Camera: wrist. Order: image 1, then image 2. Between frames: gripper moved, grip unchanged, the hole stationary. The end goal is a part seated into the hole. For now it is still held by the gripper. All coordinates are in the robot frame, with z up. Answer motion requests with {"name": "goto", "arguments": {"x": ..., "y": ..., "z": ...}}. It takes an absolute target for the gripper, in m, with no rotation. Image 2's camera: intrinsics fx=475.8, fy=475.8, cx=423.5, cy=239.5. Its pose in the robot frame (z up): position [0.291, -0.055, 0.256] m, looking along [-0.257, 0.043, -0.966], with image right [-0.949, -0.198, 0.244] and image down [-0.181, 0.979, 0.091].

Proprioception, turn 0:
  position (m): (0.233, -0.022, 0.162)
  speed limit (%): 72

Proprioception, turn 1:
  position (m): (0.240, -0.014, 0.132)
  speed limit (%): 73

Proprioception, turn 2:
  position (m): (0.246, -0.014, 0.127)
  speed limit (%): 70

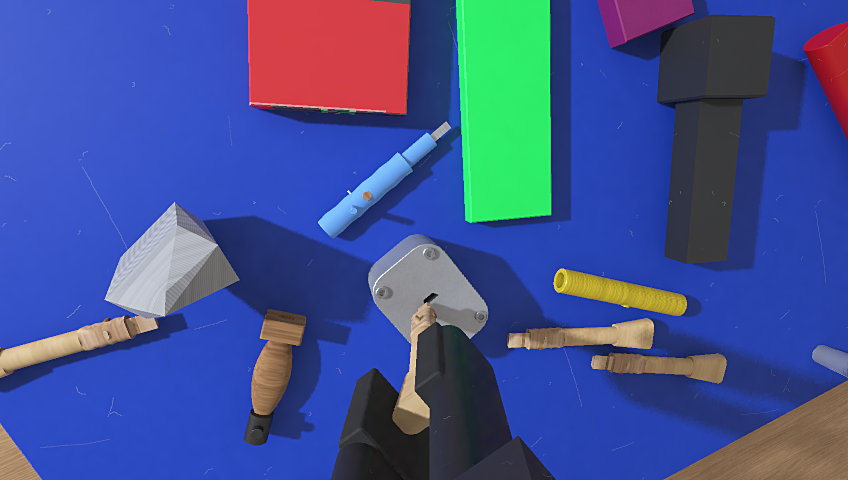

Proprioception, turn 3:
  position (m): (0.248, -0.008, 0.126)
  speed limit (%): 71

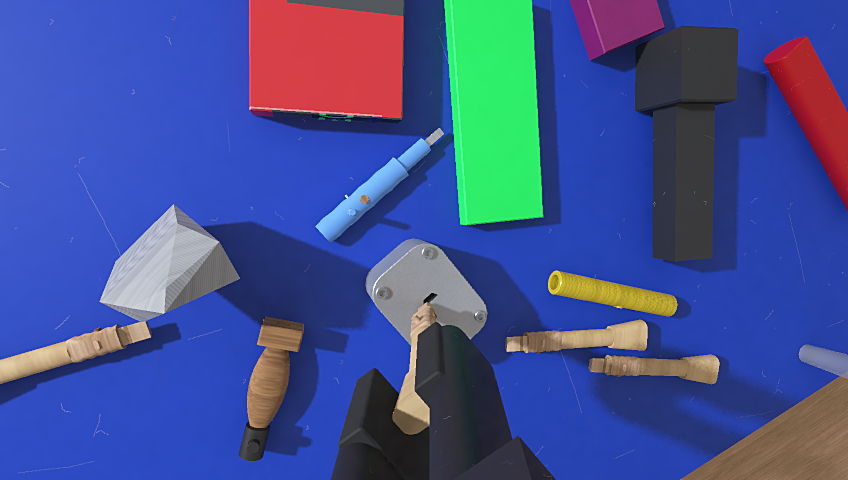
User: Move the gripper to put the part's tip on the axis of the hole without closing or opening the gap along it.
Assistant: {"name": "goto", "arguments": {"x": 0.246, "y": -0.012, "z": 0.126}}
